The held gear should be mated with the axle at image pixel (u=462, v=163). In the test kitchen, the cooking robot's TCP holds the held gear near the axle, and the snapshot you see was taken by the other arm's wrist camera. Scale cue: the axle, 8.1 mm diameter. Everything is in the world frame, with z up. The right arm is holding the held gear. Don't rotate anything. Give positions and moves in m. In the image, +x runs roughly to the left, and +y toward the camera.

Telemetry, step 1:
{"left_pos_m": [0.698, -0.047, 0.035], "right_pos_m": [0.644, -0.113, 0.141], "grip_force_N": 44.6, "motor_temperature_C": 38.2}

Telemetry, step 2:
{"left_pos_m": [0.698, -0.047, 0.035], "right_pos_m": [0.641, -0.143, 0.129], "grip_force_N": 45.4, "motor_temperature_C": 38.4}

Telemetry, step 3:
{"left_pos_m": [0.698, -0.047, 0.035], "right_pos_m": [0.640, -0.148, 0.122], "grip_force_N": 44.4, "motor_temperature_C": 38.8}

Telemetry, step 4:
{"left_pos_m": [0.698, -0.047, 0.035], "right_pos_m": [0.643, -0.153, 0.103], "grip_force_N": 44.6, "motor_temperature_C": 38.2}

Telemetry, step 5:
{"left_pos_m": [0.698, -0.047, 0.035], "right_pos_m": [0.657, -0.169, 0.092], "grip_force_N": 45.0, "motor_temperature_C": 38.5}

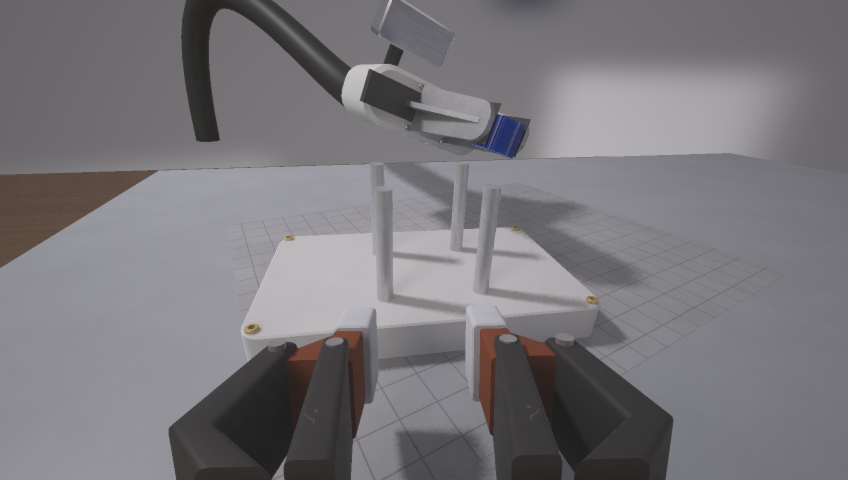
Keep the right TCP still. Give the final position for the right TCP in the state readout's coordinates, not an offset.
[0.657, -0.169, 0.092]
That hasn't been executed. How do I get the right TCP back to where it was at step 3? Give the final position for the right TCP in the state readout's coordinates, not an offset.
[0.640, -0.148, 0.122]
